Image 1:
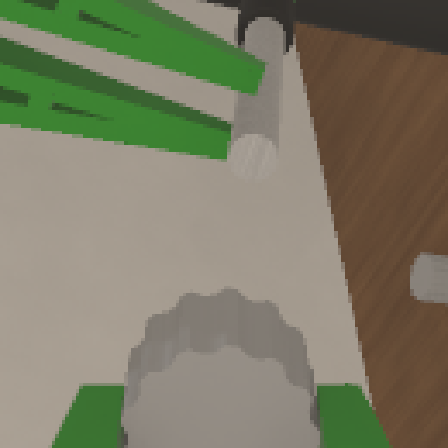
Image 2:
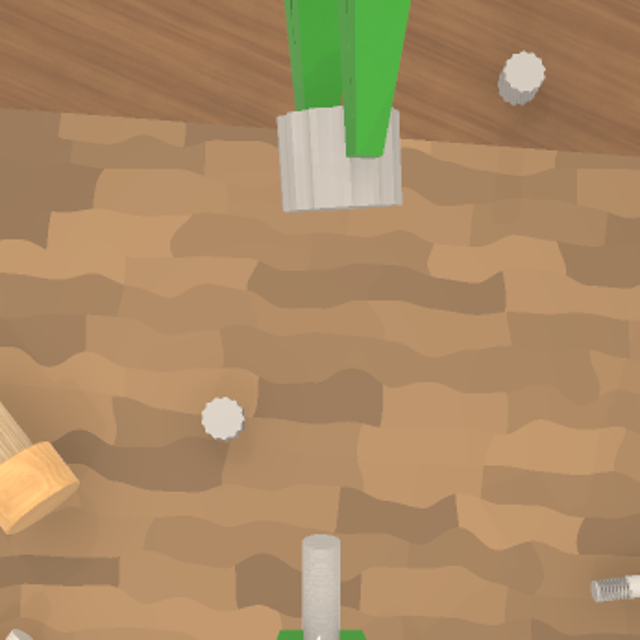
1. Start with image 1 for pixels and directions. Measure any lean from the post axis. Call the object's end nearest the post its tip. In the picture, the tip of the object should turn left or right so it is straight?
right
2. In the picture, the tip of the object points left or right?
left
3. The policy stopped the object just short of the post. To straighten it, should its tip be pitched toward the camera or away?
Its tip should be pitched toward the camera.
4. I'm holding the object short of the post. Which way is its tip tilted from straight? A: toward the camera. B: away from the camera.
B
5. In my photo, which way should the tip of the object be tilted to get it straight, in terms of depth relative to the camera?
Toward the camera
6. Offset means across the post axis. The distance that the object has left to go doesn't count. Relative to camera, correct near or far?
Near
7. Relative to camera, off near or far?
Far
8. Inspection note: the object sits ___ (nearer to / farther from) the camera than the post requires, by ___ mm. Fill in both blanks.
Farther from, 3 mm
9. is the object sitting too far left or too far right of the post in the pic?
too far left
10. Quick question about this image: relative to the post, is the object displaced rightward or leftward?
It's displaced leftward.
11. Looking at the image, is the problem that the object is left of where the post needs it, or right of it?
It's left of it.
